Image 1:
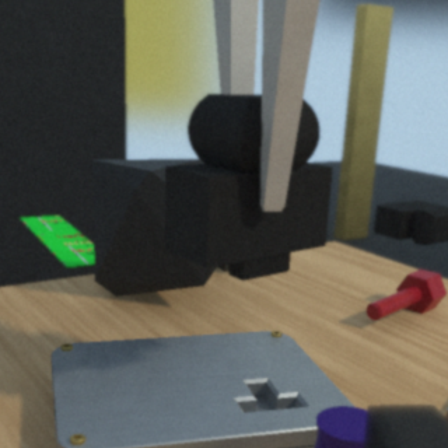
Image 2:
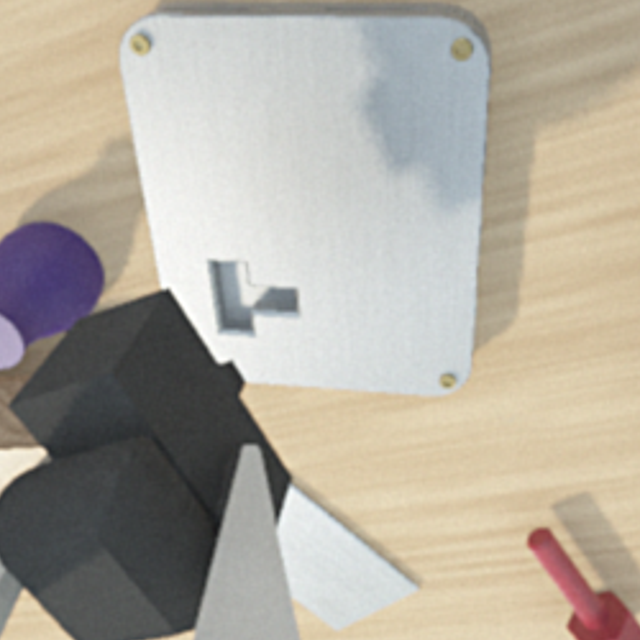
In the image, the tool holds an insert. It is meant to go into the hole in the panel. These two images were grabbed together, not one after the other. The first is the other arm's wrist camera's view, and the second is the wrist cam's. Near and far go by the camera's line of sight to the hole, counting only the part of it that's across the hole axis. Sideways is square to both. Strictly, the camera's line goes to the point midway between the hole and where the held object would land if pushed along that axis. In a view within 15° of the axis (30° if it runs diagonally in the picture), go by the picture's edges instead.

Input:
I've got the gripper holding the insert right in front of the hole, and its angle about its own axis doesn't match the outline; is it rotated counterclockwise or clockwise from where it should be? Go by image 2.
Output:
It's rotated 24° counterclockwise from where it should be.

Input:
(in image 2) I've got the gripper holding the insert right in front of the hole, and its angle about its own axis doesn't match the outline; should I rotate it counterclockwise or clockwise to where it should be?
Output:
Rotate it 24° clockwise.

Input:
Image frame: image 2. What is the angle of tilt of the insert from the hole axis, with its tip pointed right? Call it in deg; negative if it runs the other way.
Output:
0

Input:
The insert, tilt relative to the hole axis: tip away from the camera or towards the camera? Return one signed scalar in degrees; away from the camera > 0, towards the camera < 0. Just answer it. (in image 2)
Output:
0

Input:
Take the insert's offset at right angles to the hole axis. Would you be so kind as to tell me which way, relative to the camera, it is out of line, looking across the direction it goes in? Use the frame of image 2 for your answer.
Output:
Toward the camera

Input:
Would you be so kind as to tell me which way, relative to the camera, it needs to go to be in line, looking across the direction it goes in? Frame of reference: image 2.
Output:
Away from the camera

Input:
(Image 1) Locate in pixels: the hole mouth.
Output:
(265, 393)

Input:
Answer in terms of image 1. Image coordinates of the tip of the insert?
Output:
(246, 268)

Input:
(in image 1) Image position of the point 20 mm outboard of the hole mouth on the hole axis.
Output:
(269, 333)

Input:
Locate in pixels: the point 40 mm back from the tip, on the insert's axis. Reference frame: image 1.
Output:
(254, 125)

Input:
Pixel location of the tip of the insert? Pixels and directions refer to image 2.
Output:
(201, 380)

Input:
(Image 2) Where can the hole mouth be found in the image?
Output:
(255, 300)

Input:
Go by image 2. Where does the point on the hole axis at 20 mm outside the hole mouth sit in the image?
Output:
(230, 351)

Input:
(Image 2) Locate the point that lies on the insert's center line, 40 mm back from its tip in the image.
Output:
(111, 553)

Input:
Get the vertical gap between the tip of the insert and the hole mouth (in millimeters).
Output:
40.1 mm

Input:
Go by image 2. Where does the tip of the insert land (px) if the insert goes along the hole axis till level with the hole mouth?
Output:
(257, 271)

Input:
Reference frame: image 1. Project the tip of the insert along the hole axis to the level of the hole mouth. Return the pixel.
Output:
(239, 393)

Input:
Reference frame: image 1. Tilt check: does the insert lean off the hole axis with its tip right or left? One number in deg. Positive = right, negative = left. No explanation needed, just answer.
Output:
0
